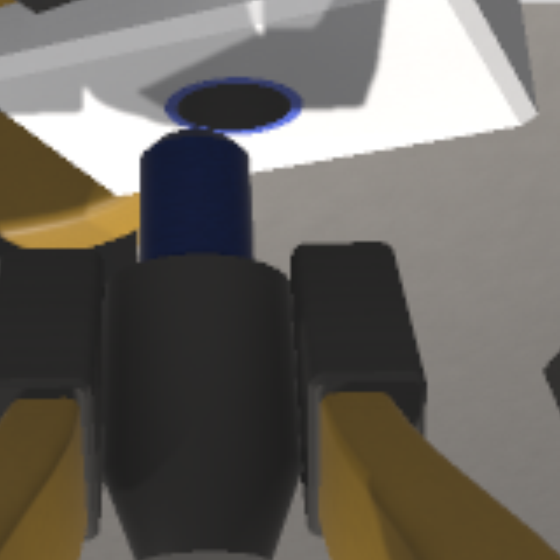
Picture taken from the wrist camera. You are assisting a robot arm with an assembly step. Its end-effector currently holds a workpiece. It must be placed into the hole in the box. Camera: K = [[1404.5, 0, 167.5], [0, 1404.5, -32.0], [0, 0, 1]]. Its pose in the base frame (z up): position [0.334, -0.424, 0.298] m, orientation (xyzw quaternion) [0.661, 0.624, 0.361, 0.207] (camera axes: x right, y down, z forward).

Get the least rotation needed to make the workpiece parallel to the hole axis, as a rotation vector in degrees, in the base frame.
[0, 3, 1]

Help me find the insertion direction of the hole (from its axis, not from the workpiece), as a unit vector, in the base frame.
[-0.22, 0.20, -0.96]

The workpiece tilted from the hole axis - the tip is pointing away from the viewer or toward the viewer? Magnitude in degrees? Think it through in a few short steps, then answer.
If it were straight, the workpiece would be seen about 67° from end-on
It's seen about 64° from end-on
Its back end leans 67 - 64 = 3° toward the viewer, so its tip points away from the viewer
=> Away, 3°

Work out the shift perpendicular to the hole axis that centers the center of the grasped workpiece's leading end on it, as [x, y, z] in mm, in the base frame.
[-1.5, 3.6, 1.1]

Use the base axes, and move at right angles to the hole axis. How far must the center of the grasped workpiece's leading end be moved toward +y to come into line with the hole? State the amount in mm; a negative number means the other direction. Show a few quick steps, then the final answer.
Move to the right ≈ 3.9 mm, along [-0.08, 0.97, 0.22]
Move away from the viewer ≈ -1.2 mm, along [0.97, 0.12, -0.19]
y: 3.9 × 0.97 + -1.2 × 0.12 = 3.6 mm
=> +3.6

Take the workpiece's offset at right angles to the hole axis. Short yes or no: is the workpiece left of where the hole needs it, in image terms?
Yes

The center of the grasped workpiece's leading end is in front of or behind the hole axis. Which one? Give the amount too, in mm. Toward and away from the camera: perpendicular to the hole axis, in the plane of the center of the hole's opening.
Behind, 1.2 mm
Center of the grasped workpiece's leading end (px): (194, 145)
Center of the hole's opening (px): (234, 107)
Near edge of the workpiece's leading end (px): (193, 128)
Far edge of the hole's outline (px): (233, 130)
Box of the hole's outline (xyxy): [176, 82, 291, 130]

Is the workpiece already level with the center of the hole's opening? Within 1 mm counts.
No
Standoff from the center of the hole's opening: 3.3 mm
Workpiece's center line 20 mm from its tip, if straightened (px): (198, 359)
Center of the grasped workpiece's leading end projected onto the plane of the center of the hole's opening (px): (193, 113)
